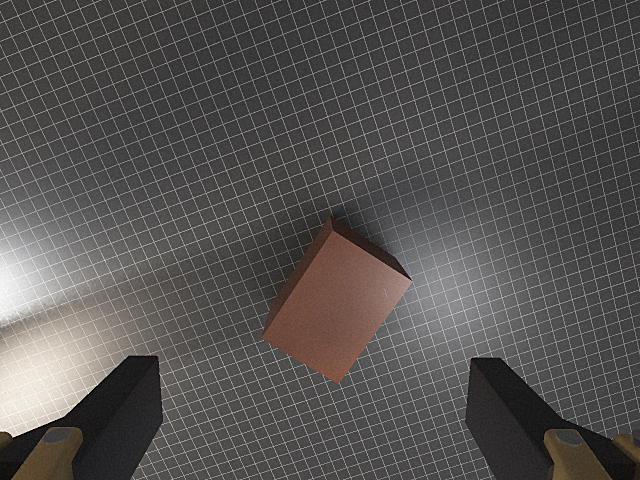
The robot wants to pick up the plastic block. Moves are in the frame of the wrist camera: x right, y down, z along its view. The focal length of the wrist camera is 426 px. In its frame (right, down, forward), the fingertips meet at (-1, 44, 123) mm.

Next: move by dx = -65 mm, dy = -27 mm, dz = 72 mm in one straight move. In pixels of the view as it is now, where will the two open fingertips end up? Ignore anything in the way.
(78, 275) and (272, 276)

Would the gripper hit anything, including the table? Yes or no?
No
